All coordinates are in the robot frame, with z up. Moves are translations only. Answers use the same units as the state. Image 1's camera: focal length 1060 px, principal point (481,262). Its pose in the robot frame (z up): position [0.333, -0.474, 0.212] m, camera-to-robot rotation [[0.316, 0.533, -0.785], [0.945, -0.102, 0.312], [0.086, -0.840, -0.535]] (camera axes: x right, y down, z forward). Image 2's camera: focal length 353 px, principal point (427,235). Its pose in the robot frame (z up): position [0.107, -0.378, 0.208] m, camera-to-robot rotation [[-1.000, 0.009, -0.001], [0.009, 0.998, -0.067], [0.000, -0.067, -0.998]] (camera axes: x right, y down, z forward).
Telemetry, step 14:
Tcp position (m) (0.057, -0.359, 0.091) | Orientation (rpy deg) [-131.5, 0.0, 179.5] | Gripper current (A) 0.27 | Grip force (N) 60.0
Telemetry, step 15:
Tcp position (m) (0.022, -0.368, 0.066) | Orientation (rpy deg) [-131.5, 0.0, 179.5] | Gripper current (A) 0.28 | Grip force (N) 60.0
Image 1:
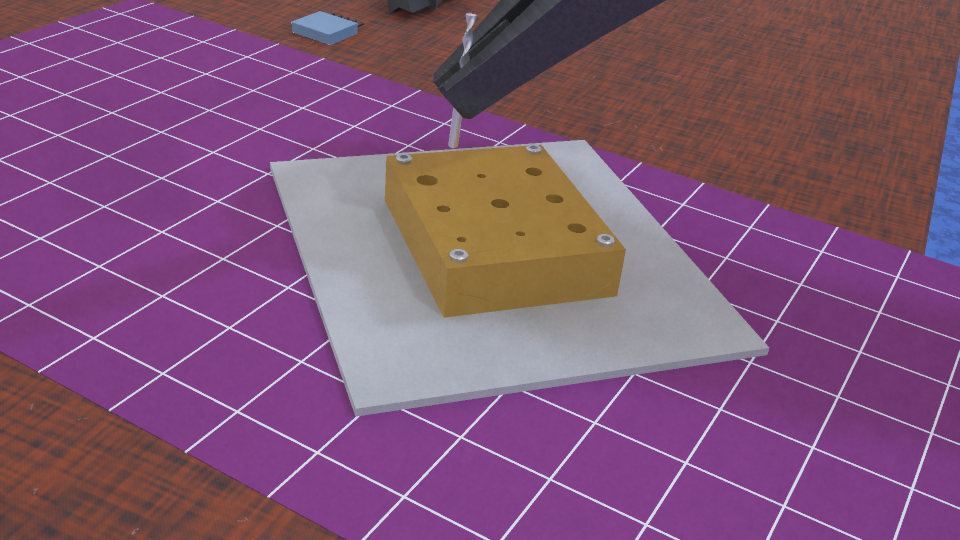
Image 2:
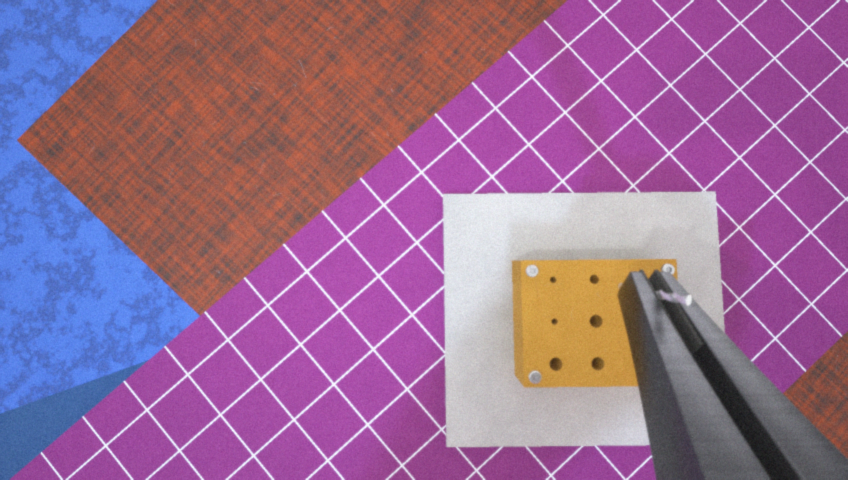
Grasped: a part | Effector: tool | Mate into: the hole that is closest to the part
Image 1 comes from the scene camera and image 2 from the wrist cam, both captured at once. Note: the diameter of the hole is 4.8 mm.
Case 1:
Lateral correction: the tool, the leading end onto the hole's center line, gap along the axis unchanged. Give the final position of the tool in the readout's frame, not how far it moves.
(0.023, -0.370, 0.066)
